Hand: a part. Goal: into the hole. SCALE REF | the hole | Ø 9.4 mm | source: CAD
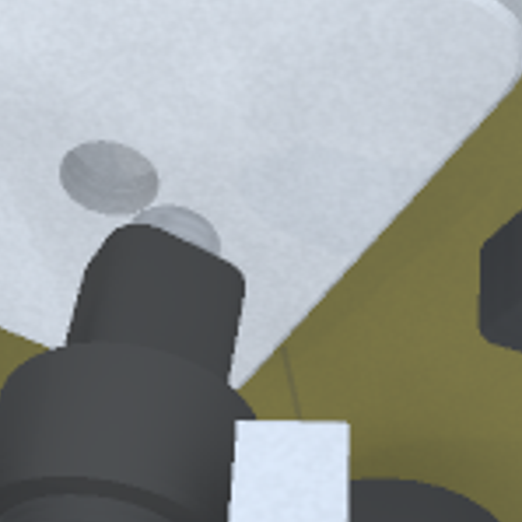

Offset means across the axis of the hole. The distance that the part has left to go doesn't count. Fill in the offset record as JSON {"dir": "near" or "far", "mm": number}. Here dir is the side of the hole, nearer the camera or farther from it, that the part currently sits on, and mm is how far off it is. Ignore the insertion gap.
{"dir": "near", "mm": 4.4}
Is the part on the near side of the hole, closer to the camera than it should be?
Yes
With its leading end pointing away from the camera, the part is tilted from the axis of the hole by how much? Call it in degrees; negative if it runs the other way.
-1
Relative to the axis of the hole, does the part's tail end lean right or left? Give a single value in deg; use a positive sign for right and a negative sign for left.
-2
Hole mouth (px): [109, 179]
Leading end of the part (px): [174, 237]
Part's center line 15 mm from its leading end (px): [145, 367]
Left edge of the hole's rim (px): [59, 168]
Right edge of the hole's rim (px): [158, 189]
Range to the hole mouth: 15.3 cm
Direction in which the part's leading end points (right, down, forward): [0.11, -0.78, 0.61]
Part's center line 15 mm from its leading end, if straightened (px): [151, 366]
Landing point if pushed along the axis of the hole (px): [188, 160]
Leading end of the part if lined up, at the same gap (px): [92, 255]
